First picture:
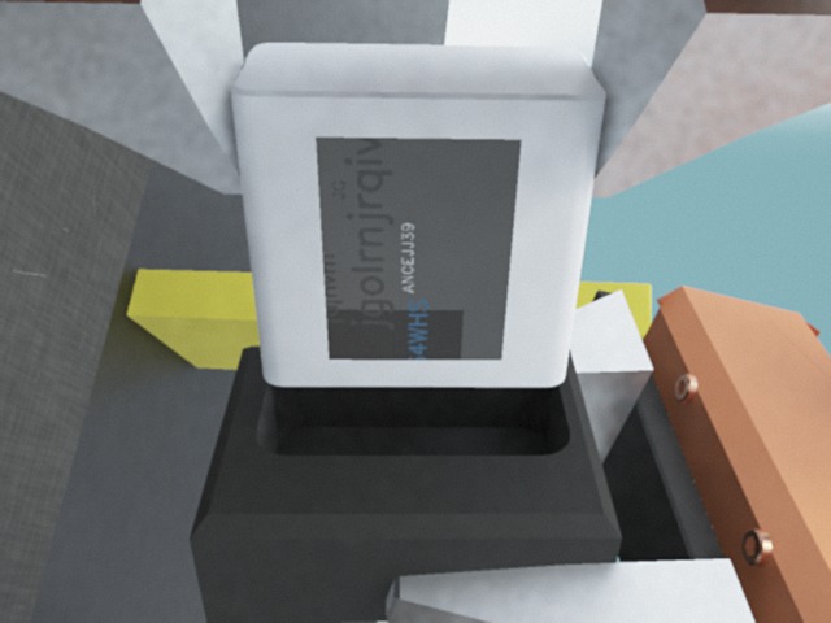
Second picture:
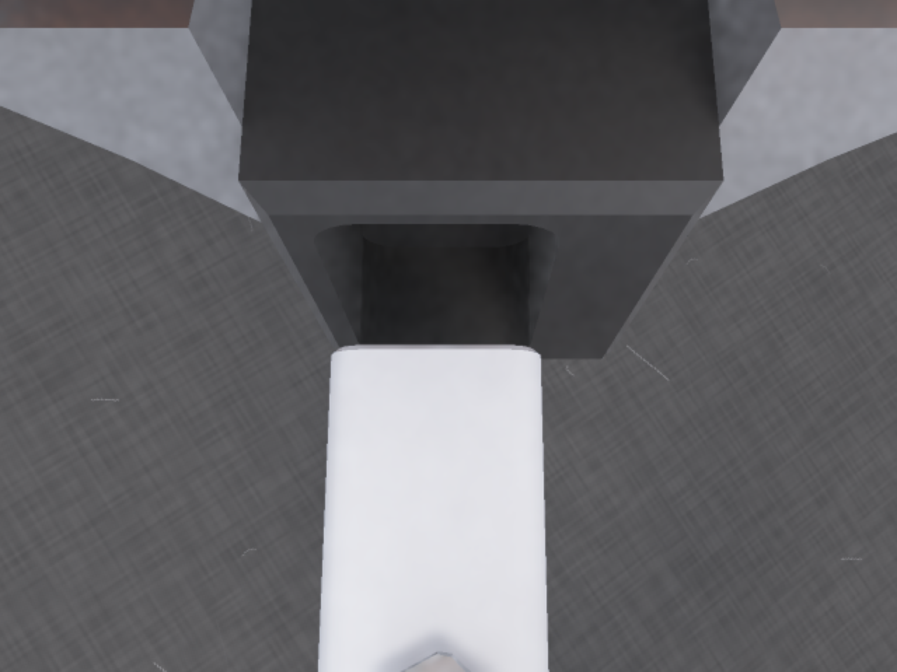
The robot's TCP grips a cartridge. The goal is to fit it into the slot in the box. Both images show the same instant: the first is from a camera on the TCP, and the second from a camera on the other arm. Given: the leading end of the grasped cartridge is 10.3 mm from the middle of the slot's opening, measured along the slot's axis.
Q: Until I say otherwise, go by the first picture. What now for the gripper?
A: It's lined up and straight, so push it straight in.
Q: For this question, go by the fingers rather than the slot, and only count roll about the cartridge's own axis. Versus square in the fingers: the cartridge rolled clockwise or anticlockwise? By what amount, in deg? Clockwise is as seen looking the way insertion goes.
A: 0 deg
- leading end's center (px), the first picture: [414, 348]
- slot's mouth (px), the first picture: [413, 402]
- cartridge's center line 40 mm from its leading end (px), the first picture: [418, 74]
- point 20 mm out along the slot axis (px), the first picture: [415, 291]
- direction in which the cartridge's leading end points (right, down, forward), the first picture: [-0.02, 0.83, 0.55]
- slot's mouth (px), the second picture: [441, 302]
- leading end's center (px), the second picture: [440, 392]
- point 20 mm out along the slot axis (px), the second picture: [440, 483]
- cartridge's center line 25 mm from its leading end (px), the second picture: [439, 635]
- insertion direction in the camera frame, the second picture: [0.00, -0.96, 0.27]
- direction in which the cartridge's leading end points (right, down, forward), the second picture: [0.00, -0.96, 0.27]
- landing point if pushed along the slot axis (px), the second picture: [441, 302]
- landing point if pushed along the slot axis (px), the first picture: [413, 402]
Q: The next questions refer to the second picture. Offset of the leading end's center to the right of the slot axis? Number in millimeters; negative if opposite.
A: 0.0
